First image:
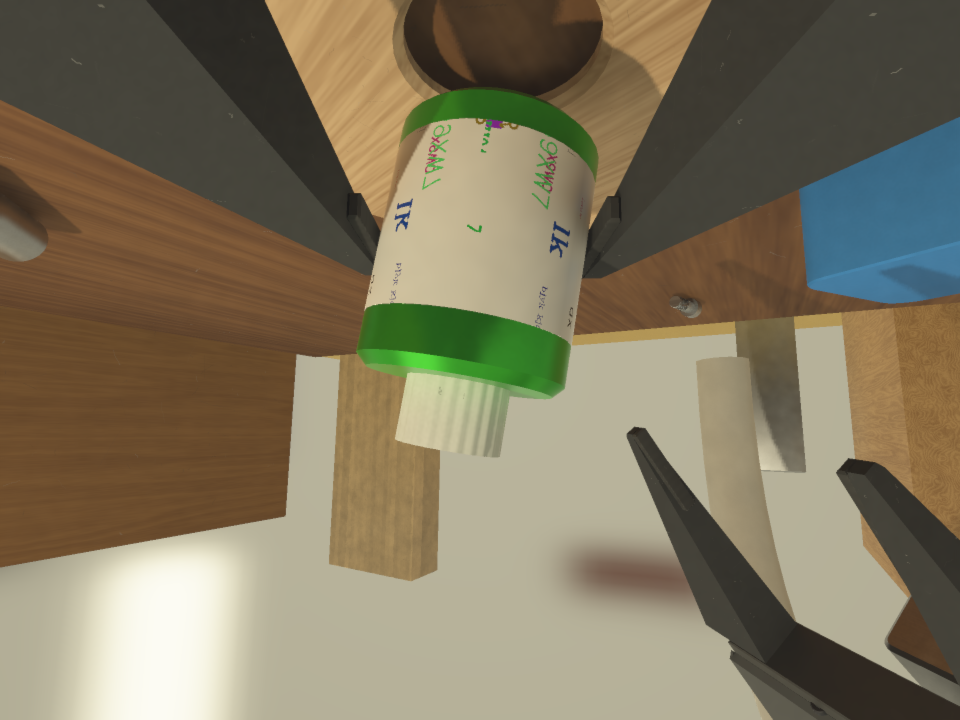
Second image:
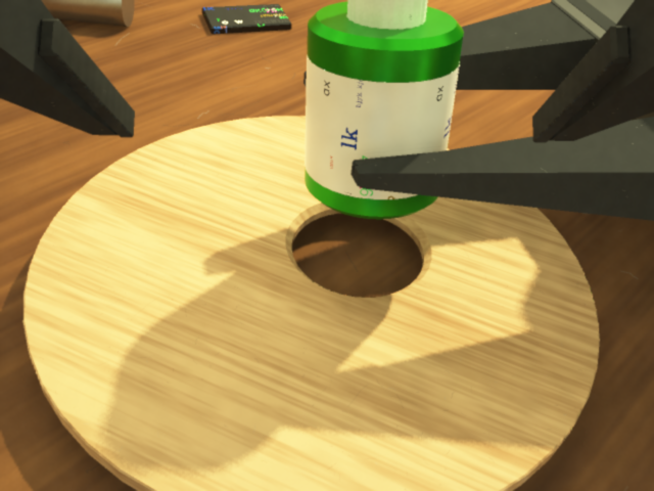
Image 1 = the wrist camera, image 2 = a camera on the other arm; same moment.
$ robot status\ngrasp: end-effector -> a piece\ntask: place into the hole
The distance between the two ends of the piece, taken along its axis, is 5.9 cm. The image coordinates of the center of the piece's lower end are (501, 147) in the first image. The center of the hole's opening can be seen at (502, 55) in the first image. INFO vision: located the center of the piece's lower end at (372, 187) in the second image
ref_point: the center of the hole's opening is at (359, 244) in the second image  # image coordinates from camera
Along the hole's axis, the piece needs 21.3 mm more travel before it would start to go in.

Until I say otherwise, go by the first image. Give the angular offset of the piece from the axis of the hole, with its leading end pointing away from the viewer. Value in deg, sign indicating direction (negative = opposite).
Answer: 0
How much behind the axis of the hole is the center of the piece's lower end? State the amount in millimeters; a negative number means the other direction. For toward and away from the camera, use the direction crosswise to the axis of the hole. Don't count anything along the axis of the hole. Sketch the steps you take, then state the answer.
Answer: The first image: leading end at (501, 147), hole at (502, 55)
The second image: leading end at (372, 187), hole at (359, 244)
Let g be the gap along the axis, d the offset away from the first image's camera, and s the offset to the right in the first image
s ≈ -0.1 mm
In the first image it looks 15.5 mm out along the axis: 0.77 g + 0.64 d = 15.5
In the second image it looks 16.4 mm out along the axis: 0.75 g - 0.3 d - 0.59 s = 16.4
Solving: g = 21.2 mm, d = -1.3 mm
Answer: -1.3
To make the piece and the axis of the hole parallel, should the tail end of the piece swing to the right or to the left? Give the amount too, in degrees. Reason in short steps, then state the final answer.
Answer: Leading end at (501, 147)
50 mm back along its center line: (456, 397)
If it were straight, that would be at (499, 401)
The difference has a component of 42.6 px to the left
At about 5.44 px/mm, that's 42.6 / 5.44 = 7.8 mm
Its tail end leans asin(7.8 / 50) = 9° that way, so its leading end points to the right
Answer: Right, 9°
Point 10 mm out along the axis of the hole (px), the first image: (501, 100)
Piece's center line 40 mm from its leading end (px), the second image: (383, 47)
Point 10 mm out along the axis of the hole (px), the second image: (363, 219)
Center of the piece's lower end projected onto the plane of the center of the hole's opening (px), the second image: (362, 243)
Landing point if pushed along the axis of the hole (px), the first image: (501, 51)
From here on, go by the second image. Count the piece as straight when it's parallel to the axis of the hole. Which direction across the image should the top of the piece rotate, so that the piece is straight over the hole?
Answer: Right
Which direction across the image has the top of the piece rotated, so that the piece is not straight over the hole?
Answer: Left
